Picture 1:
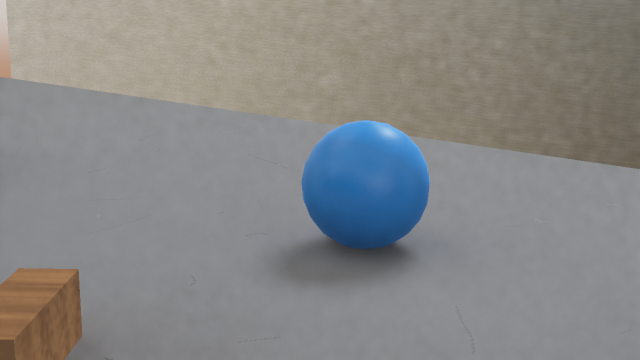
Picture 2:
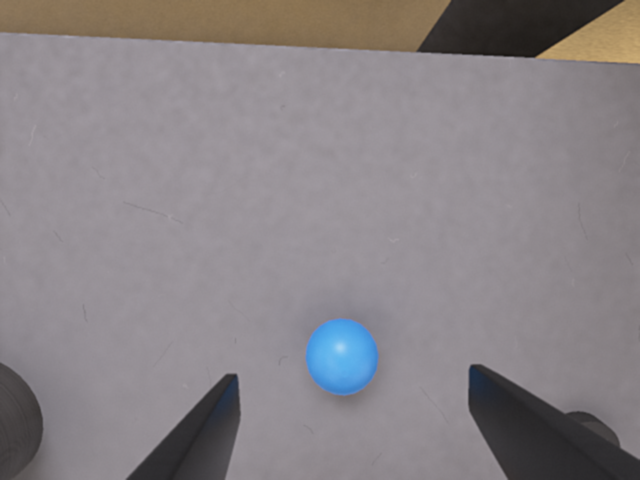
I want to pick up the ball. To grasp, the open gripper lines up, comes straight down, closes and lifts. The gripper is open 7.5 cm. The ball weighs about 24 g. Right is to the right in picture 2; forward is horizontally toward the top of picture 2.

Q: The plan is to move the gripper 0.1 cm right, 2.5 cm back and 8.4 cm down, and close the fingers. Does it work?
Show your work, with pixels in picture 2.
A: Open fingertips: [273, 354] and [403, 349]
Their height above the table: 2.6 cm
Way in: clear.
The fingers overlap it by 1.7 cm from their tips.
Width at the pads: 4.1 cm
Once gripped, the pads press on it about 10° from head-on.
Weight: about 24 g
Center of mass: [341, 355], 0.5 cm horizontally from the middle of where it's gripped
The pads can hold that.
Answer: Yes.
